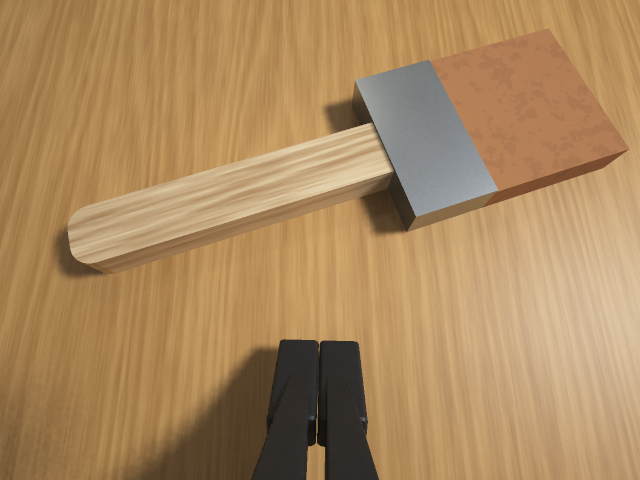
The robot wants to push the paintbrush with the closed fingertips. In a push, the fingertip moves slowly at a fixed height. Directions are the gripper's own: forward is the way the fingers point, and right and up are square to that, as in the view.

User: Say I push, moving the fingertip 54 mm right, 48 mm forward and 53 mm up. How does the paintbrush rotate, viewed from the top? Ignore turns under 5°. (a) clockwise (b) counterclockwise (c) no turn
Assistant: b

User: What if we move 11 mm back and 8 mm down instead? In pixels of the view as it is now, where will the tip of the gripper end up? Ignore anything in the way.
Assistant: [317, 404]

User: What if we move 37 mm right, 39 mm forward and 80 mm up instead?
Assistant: [461, 31]

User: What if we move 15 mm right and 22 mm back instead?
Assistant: [387, 421]
